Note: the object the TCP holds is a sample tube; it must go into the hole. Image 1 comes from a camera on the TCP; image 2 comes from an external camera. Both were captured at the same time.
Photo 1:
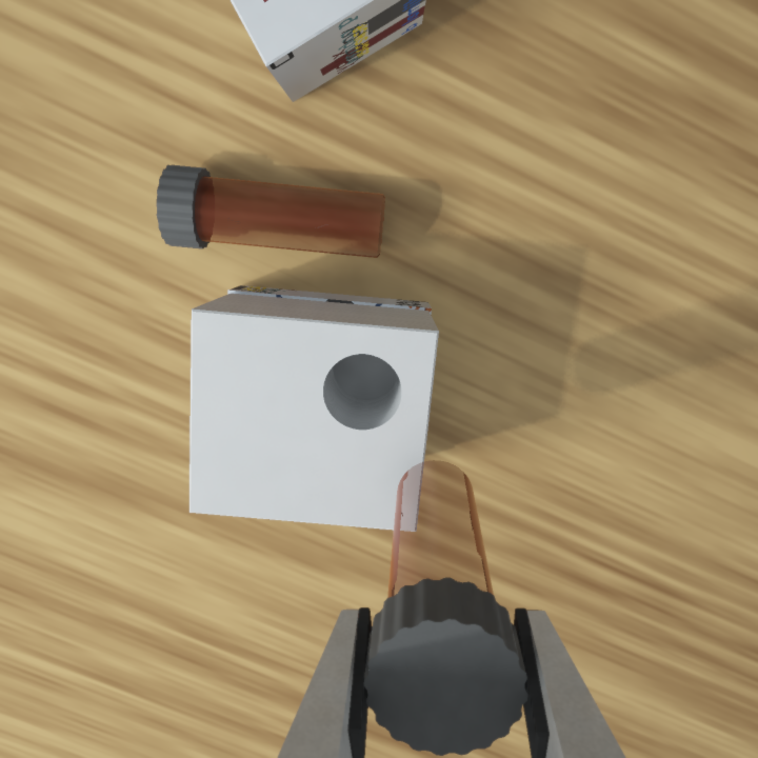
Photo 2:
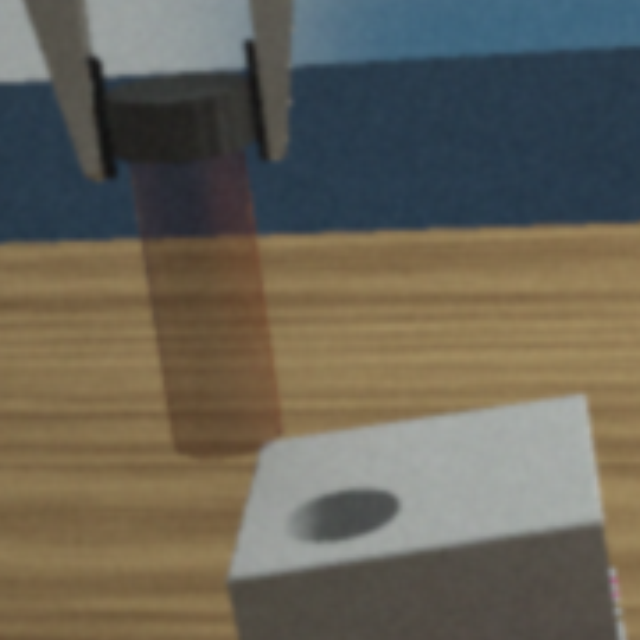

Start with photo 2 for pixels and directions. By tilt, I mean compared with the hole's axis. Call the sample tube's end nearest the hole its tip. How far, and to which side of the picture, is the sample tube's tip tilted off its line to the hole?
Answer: 3° to the left
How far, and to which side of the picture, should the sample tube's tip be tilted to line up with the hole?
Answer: 3° to the right
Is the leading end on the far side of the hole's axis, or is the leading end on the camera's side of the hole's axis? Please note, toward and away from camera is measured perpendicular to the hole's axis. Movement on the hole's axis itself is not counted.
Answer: far side
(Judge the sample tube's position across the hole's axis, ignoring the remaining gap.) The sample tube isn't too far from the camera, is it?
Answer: Yes, it is.
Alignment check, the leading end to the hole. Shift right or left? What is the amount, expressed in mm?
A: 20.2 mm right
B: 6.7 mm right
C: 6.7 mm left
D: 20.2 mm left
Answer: A
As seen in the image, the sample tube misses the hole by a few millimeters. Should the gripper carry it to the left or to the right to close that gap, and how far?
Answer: To the right, 20.2 mm
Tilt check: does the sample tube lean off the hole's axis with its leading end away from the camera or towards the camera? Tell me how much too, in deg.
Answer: 0°
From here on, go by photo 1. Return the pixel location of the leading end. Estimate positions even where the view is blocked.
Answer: (434, 494)
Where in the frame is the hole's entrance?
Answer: (362, 392)
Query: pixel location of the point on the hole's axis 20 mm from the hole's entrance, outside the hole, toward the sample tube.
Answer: (359, 411)
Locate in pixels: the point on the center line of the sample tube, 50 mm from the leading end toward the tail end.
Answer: (440, 589)
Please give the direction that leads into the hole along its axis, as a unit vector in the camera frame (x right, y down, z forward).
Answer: [0.01, -0.24, 0.97]
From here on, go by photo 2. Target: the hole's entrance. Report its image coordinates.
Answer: (342, 515)
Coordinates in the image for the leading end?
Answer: (229, 440)
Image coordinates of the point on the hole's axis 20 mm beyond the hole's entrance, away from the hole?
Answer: (325, 428)
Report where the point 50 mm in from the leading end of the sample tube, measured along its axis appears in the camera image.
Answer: (197, 226)
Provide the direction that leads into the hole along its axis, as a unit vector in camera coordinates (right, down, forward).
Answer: [0.11, 0.94, 0.32]
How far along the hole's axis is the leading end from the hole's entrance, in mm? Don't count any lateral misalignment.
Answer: 9.0 mm
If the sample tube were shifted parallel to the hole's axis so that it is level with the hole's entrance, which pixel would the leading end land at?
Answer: (236, 477)
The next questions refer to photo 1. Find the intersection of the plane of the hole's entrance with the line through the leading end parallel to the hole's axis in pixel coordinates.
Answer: (432, 482)
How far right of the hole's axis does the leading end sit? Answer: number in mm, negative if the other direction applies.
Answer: 21.0
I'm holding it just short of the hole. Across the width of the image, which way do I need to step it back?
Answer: To the left.
